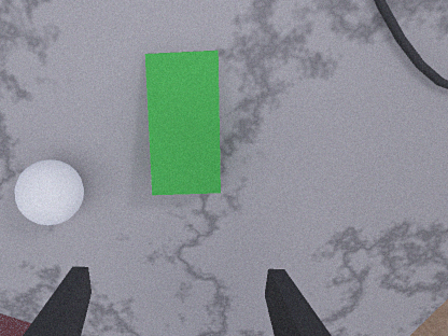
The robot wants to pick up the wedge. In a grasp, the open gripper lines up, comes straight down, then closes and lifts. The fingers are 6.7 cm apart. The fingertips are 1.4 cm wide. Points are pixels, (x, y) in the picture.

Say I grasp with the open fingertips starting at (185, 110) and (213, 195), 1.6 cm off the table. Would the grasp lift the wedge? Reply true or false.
false
